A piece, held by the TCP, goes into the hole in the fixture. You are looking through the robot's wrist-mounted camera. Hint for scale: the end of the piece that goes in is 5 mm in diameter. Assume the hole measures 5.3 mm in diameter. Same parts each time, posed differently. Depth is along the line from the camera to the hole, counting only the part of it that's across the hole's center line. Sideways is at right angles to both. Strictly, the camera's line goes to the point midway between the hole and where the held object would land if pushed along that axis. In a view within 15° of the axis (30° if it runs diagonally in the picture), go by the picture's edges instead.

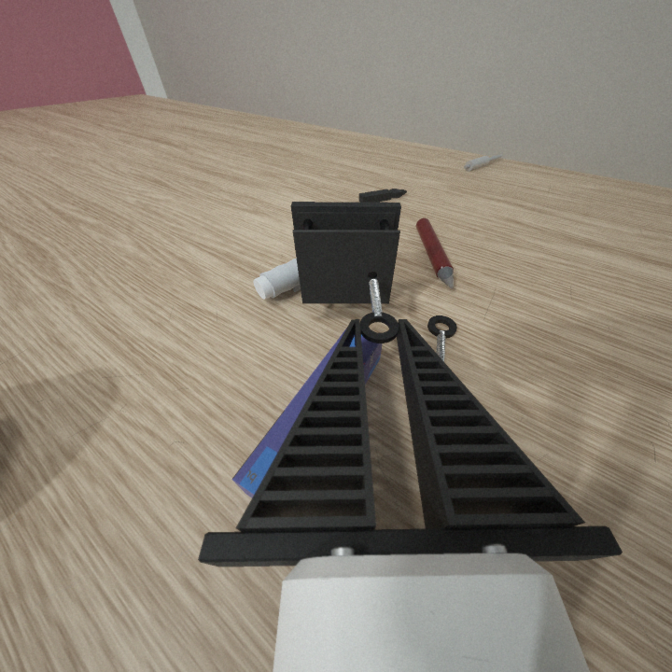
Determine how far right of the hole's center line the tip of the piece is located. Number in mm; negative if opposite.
0.0
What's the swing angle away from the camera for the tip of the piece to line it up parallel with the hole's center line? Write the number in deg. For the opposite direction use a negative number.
0
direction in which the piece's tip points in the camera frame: [-0.01, -0.74, 0.67]

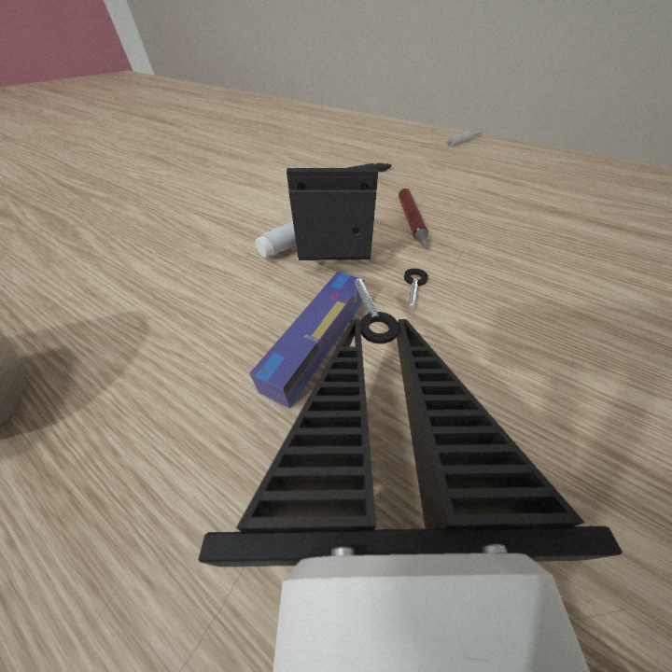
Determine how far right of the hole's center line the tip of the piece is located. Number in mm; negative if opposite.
-1.2
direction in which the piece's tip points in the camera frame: [-0.24, -0.74, 0.63]

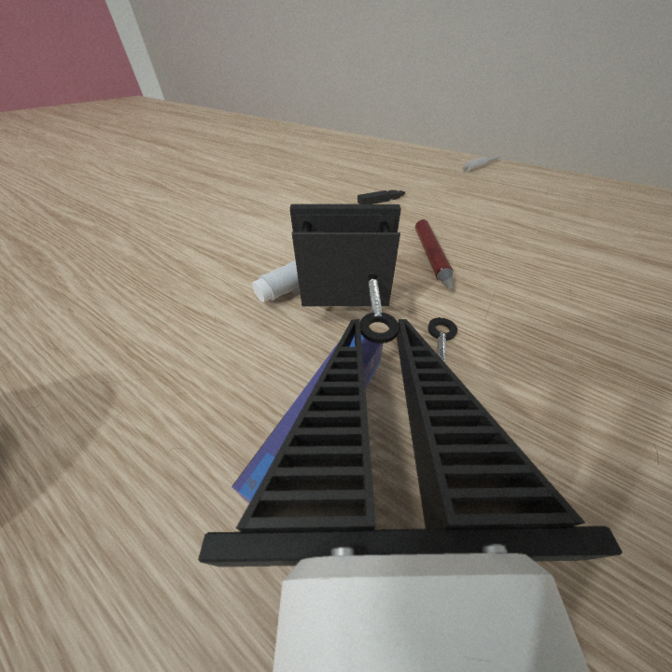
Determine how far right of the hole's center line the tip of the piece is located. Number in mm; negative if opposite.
0.0
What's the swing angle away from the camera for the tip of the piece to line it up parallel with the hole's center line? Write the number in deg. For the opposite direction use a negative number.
0
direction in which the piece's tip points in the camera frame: [-0.01, -0.73, 0.68]

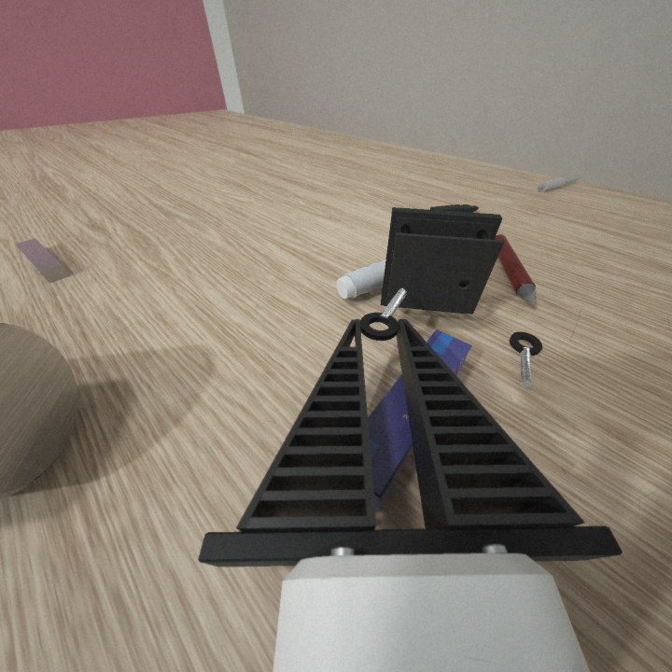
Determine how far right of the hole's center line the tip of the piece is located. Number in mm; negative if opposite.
-32.5
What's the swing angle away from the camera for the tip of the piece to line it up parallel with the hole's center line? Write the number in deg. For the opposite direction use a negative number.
-11
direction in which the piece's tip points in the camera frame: [0.45, -0.56, 0.69]

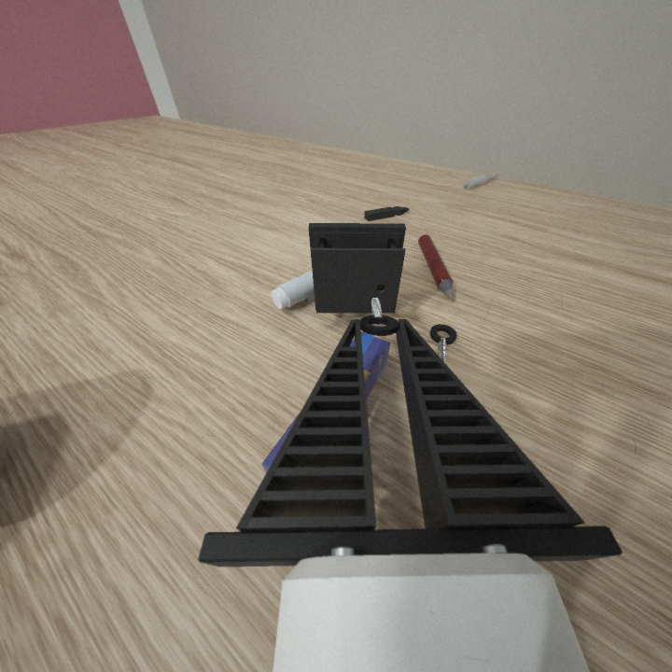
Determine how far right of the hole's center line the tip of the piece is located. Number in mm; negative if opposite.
-4.1
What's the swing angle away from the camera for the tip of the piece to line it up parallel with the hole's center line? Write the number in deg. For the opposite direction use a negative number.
-20
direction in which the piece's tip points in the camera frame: [0.04, -0.43, 0.90]

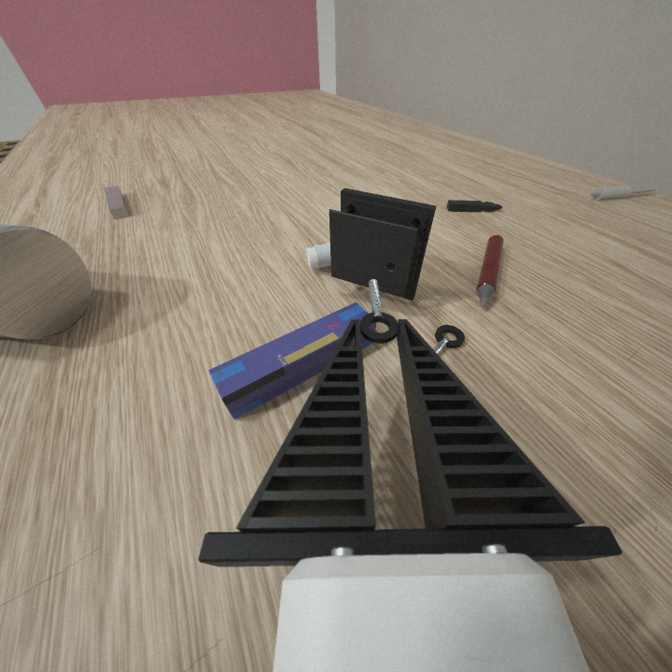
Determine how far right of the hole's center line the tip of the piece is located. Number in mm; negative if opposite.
-3.0
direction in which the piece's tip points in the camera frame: [-0.01, -0.73, 0.68]

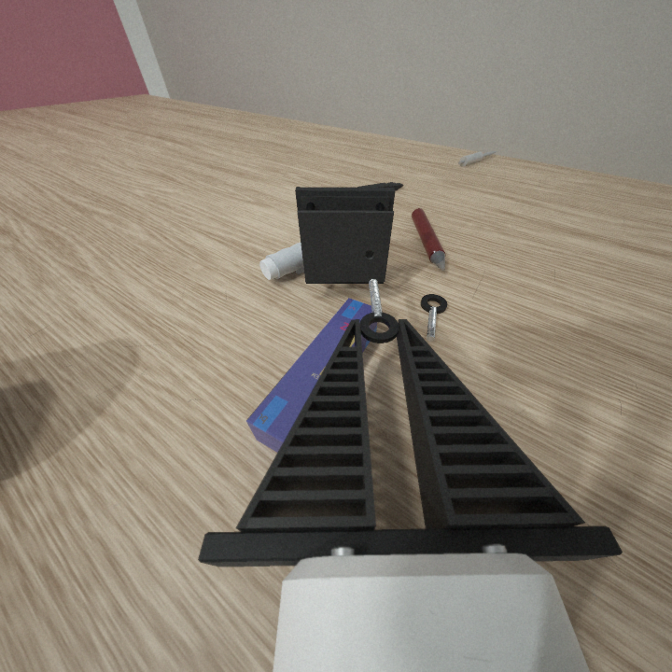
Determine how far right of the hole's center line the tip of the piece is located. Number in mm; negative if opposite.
0.0
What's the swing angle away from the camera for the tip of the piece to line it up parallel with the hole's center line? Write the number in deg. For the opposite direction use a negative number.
0
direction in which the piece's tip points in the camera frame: [-0.01, -0.73, 0.68]

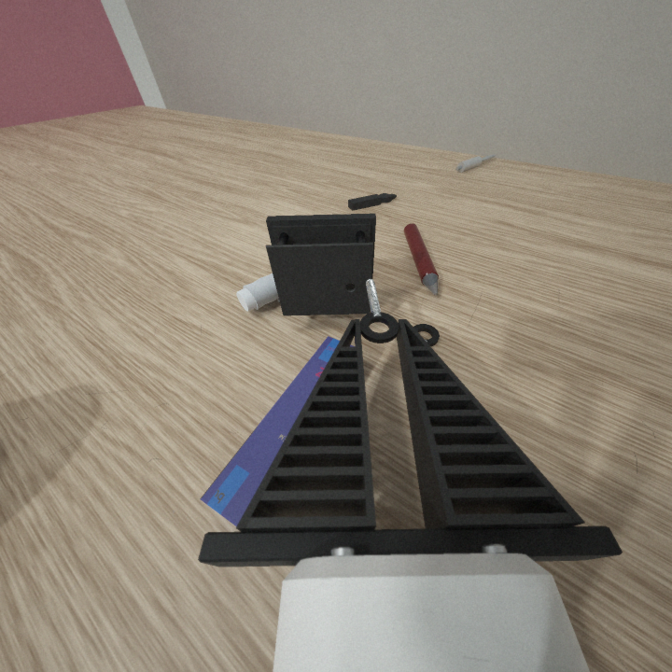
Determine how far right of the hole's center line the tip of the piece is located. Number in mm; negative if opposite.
11.0
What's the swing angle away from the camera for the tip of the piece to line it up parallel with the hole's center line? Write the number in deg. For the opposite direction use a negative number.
0
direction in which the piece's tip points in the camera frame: [-0.06, -0.73, 0.68]
